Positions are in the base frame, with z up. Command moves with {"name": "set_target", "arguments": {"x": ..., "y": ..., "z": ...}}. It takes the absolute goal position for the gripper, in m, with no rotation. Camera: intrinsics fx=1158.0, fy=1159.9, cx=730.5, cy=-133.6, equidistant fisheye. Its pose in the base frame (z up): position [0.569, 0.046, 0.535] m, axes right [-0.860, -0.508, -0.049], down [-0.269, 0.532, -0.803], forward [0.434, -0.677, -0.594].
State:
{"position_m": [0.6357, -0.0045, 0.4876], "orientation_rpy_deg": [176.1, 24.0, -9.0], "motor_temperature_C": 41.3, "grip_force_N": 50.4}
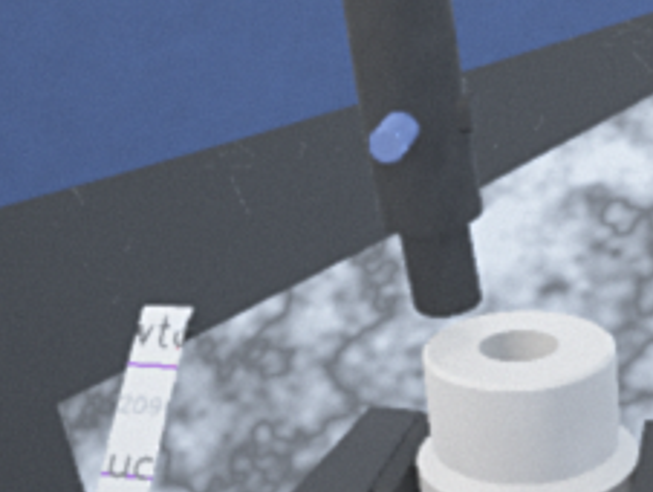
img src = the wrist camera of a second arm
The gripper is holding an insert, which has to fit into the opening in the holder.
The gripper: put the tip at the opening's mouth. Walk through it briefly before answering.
Now at [0.6357, -0.0045, 0.4876]
Move by [-0.0068, -0.0007, -0.0022]
x: 0.6357 - 0.0068 = 0.6289
y: -0.0045 - 0.0007 = -0.0052
z: 0.4876 - 0.0022 = 0.4854
Answer: {"name": "set_target", "arguments": {"x": 0.6289, "y": -0.0052, "z": 0.4854}}
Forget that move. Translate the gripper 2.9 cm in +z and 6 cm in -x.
{"name": "set_target", "arguments": {"x": 0.5757, "y": -0.0045, "z": 0.5166}}
